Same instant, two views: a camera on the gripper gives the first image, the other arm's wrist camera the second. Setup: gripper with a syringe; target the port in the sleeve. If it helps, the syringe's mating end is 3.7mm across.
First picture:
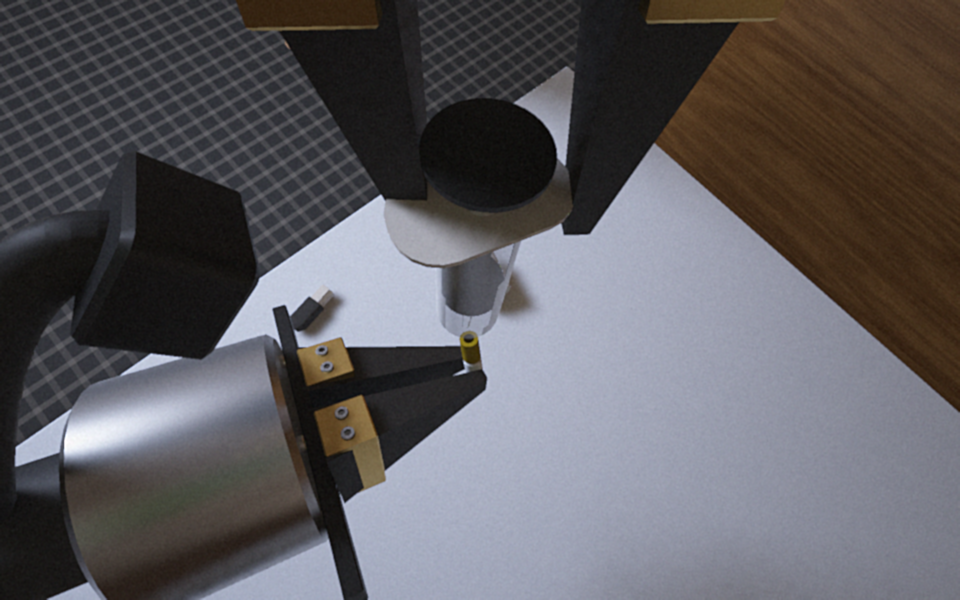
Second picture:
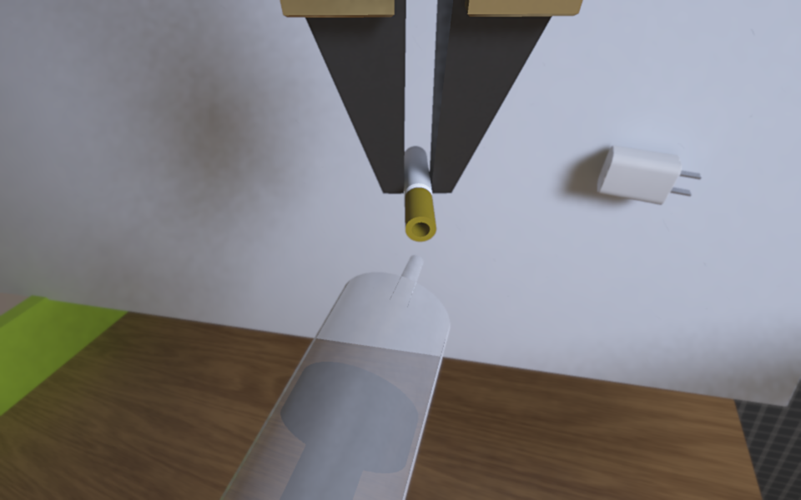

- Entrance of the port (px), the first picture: (468, 338)
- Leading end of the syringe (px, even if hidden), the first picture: (465, 324)
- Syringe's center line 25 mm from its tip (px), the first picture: (469, 297)
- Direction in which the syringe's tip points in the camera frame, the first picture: [-0.07, 0.39, 0.92]
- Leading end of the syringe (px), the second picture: (416, 260)
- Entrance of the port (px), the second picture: (420, 229)
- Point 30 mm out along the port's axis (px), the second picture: (429, 332)
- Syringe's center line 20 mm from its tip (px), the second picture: (385, 334)
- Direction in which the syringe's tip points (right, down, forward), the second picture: [0.30, -0.63, 0.72]
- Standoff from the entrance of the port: 11.6 mm
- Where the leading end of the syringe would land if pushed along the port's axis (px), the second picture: (414, 227)
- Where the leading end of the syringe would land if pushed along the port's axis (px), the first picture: (468, 342)
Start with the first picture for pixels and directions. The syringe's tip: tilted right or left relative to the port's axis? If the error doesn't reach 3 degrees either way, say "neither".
Left
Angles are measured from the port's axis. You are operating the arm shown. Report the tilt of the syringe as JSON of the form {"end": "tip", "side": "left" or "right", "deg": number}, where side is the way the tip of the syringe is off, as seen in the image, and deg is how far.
{"end": "tip", "side": "left", "deg": 6}
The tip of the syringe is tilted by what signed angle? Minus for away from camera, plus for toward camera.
-17°
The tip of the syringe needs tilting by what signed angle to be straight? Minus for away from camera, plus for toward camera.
+17°
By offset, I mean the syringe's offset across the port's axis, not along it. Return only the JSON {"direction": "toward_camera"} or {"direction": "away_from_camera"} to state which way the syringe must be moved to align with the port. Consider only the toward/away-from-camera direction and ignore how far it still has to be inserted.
{"direction": "away_from_camera"}
